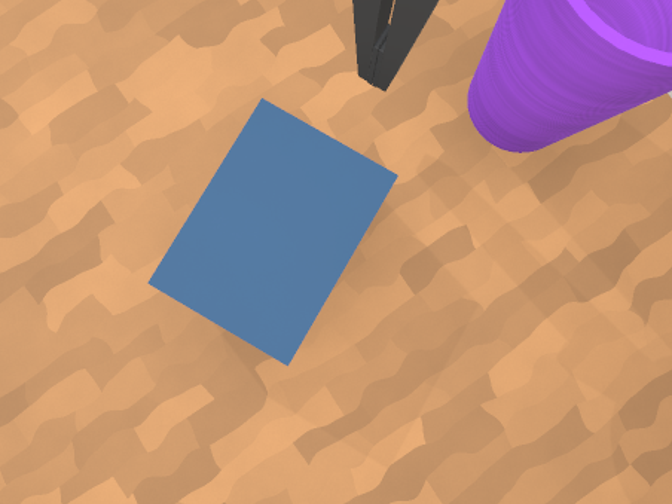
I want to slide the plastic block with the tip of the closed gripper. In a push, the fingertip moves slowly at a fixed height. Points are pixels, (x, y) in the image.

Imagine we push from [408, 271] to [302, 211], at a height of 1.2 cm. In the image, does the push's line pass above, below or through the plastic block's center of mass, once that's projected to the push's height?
Above it

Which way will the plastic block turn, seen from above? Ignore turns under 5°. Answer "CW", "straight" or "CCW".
CCW
